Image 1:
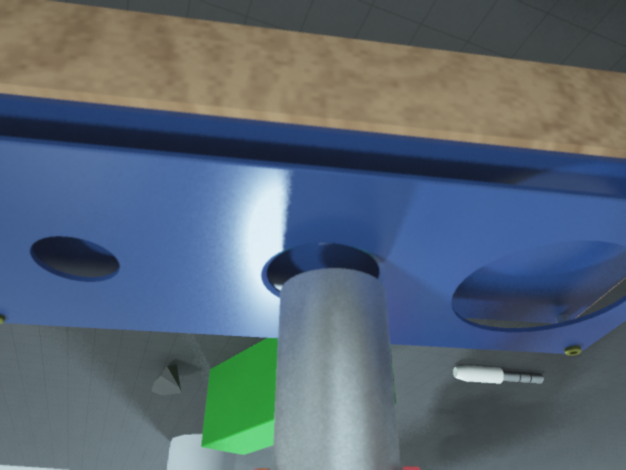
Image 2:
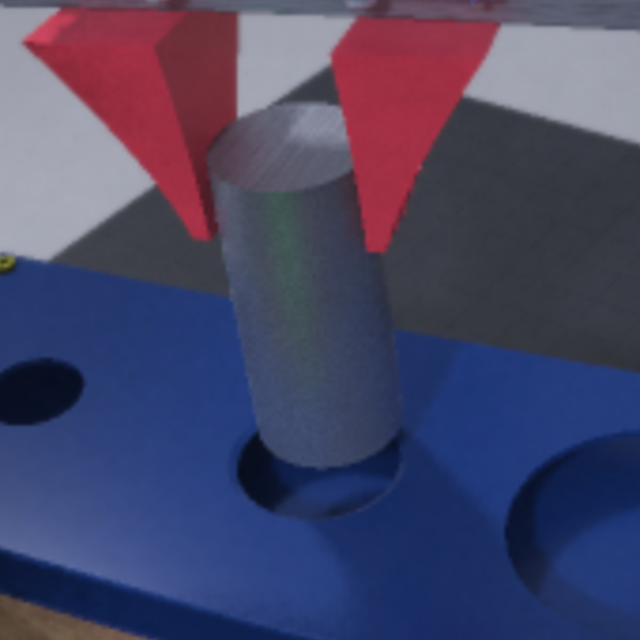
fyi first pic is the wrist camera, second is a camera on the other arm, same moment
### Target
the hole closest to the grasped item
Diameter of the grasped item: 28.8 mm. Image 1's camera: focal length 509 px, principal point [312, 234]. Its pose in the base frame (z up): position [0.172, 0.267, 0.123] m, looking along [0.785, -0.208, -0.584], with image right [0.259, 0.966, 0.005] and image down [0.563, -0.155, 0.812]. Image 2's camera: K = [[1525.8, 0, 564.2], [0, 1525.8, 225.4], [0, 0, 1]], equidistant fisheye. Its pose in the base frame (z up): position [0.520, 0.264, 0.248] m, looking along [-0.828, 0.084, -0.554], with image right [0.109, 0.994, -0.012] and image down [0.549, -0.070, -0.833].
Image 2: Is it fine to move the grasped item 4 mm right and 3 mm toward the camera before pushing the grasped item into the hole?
Not yet. That move goes the wrong way. Shift the grasped item 4 mm left and 3 mm toward the camera. Then push it straight in.
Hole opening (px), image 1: [323, 277]
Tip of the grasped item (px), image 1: [332, 295]
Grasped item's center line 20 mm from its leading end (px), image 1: [334, 366]
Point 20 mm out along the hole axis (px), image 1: [324, 342]
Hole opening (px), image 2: [317, 458]
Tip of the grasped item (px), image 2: [330, 416]
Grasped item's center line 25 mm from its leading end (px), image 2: [314, 316]
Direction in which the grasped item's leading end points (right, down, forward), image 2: [0.02, 0.82, 0.57]
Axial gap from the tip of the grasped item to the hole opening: 8 mm
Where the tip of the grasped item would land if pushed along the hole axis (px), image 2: [334, 446]
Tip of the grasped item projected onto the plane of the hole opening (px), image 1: [331, 270]
